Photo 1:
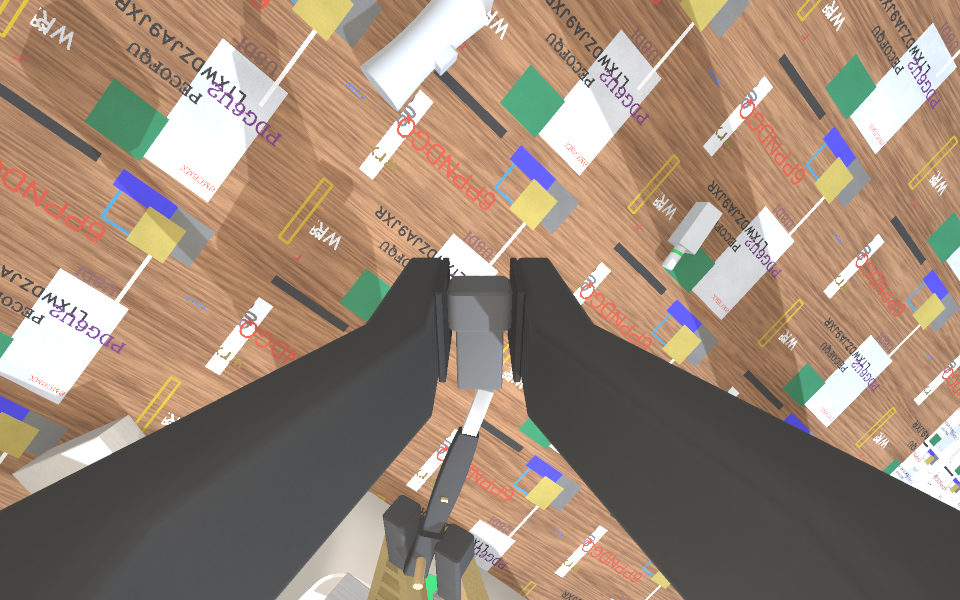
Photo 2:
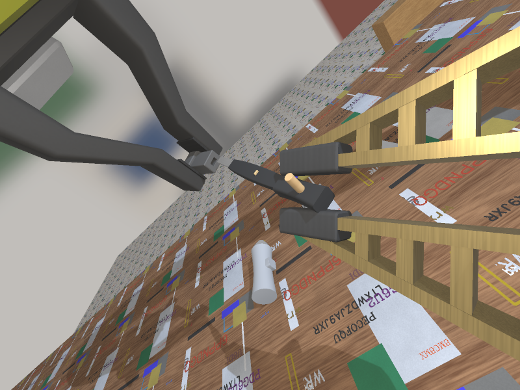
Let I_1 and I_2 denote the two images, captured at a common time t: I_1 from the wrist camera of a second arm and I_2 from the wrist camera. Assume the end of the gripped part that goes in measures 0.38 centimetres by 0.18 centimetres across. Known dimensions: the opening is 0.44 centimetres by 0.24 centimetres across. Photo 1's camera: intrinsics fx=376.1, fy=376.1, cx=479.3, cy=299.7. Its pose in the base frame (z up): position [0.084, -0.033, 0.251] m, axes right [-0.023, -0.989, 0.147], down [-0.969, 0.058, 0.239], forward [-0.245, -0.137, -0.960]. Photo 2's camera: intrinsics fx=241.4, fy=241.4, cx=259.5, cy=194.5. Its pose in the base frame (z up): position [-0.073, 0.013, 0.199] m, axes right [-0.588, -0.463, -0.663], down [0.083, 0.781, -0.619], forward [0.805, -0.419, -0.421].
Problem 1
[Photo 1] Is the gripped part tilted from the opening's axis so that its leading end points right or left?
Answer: right
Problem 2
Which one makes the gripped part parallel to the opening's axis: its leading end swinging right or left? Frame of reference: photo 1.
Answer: left
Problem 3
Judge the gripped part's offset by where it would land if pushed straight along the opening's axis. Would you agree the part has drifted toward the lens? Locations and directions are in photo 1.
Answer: No
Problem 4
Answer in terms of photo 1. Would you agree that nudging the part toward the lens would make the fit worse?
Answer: No
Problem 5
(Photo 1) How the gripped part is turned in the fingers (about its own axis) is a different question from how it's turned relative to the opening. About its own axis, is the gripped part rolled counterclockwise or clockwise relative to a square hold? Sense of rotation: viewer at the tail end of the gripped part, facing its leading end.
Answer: clockwise
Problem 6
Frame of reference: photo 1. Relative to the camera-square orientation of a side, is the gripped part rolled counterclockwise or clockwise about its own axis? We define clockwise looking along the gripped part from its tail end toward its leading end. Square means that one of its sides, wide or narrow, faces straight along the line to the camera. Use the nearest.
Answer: clockwise
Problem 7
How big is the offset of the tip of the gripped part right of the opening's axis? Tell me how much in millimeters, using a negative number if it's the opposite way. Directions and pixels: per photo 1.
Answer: +1.5
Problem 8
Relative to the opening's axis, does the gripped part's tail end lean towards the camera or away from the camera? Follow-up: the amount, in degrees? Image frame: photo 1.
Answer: 1° away
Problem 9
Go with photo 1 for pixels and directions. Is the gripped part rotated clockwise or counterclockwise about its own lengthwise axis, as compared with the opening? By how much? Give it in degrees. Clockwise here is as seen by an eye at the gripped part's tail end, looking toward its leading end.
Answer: 0°
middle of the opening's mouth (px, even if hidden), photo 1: (479, 379)
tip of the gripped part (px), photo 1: (486, 388)
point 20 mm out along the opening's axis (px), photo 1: (479, 445)
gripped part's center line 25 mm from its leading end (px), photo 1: (457, 461)
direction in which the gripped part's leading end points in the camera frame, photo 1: [0.30, -0.87, -0.40]
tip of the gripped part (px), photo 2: (220, 160)
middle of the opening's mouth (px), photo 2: (213, 161)
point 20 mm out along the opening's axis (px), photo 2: (236, 158)
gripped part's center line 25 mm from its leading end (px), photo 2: (243, 169)
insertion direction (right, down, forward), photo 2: [-0.68, -0.01, 0.73]
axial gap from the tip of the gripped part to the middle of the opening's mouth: 3.3 mm
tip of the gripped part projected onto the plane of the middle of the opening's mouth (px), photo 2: (216, 160)
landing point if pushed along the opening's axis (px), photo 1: (486, 377)
